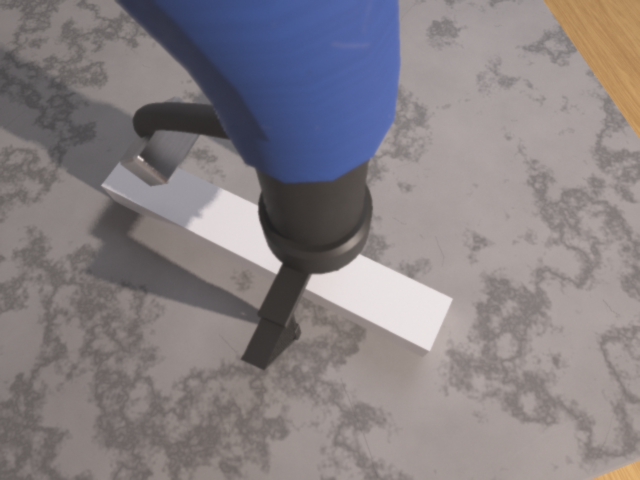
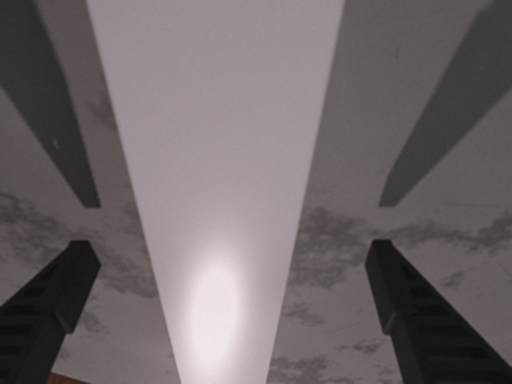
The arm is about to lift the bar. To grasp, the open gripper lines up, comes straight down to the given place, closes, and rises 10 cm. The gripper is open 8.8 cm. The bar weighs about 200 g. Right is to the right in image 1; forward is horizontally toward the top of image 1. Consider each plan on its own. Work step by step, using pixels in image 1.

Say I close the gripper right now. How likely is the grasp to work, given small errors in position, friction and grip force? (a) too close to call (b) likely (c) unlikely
Open fingertips: (292, 328) and (344, 214)
Their height above the table: 1.0 cm
Way in: clear.
The fingers overlap it by 1.5 cm from their tips.
Width at the pads: 3.6 cm
Once gripped, the pads press on it head-on.
Weight: about 200 g
Center of mass: (269, 245), 3.8 cm horizontally from the middle of where it's gripped
The pads can hold that.
Answer: b

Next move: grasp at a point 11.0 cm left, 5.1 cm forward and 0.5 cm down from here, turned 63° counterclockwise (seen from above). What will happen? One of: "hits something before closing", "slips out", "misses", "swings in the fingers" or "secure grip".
Open fingertips: (137, 166) and (203, 249)
Their height above the table: 0.5 cm
Way in: a finger hits the bar at (208, 239).
Answer: hits something before closing
